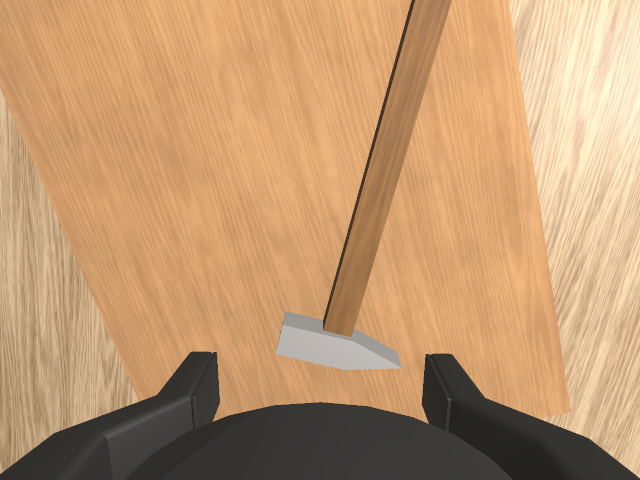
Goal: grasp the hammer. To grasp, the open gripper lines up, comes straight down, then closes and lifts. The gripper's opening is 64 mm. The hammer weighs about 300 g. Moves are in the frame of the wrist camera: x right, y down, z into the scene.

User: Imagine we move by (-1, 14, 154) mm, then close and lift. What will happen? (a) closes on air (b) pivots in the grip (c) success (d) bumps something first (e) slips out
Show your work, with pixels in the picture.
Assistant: Open fingertips: (271, 323) and (365, 324)
Their height above the table: 14 mm
Way in: clear.
The fingers overlap it by 9 mm from their tips.
Width at the pads: 53 mm
Once gripped, the pads press on it about 15° from head-on.
Weight: about 300 g
Center of mass: (335, 321), 11 mm horizontally from the middle of where it's gripped
The pads can hold that.
Answer: c
